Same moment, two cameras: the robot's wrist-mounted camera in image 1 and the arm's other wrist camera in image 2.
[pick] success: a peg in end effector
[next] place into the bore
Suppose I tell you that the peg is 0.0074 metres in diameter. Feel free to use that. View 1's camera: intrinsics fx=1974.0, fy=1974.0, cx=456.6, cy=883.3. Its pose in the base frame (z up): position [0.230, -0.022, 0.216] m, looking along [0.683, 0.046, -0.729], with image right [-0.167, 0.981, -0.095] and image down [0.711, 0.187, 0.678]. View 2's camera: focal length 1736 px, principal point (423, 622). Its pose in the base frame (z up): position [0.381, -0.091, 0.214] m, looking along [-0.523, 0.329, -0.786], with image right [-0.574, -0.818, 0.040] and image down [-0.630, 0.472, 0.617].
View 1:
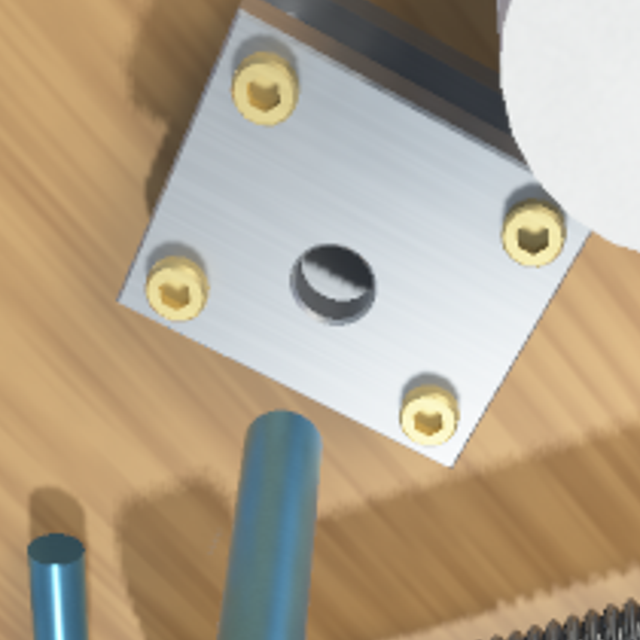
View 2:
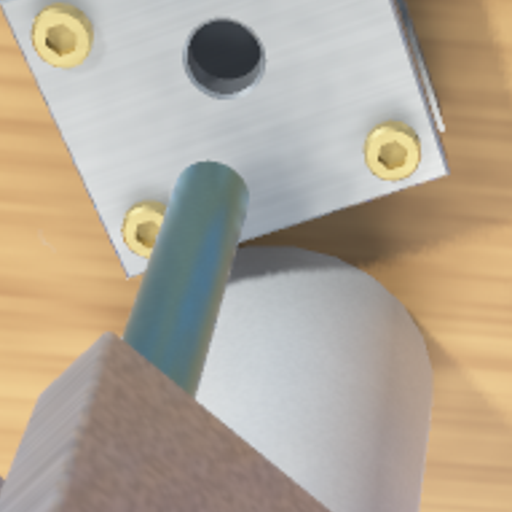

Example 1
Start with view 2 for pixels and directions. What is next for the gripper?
Tilt the peg's rear end 4.7° right and 3.4° closer to the camera, pivoting on its tip. Move the peg 1 mm left and 1 mm closer to the camera. Then slide it straight in.
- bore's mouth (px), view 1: (333, 285)
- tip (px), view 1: (283, 444)
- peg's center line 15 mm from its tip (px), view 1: (272, 537)
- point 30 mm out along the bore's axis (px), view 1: (289, 427)
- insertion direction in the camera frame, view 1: [0.09, -0.68, 0.73]
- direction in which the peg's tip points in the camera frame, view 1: [0.00, -0.71, 0.71]
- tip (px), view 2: (211, 196)
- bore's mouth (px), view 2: (224, 59)
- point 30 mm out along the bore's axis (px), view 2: (209, 169)
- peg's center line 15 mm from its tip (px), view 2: (188, 272)
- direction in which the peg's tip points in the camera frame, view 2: [0.05, -0.65, 0.76]
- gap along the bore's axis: 35 mm
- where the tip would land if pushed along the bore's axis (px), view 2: (228, 65)
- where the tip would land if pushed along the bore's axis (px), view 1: (334, 277)
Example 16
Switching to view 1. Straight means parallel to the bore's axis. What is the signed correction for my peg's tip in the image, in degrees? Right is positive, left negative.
5.8°
